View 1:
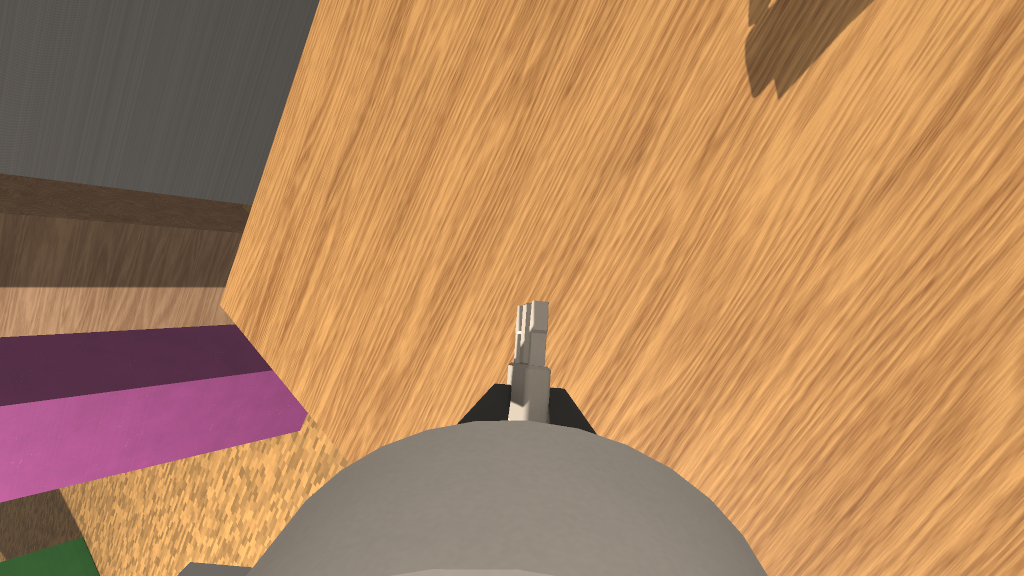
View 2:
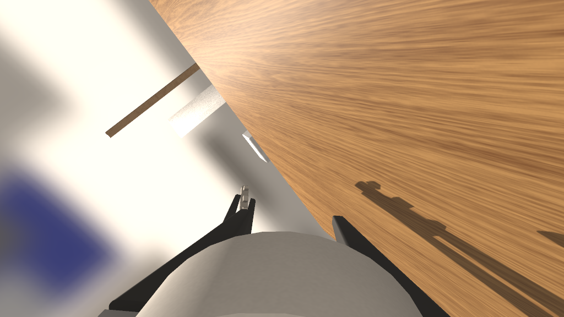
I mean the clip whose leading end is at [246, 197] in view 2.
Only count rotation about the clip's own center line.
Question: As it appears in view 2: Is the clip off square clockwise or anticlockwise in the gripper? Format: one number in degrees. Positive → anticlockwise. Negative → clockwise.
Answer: 13
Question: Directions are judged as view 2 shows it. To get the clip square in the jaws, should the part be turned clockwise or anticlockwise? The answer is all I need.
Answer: clockwise
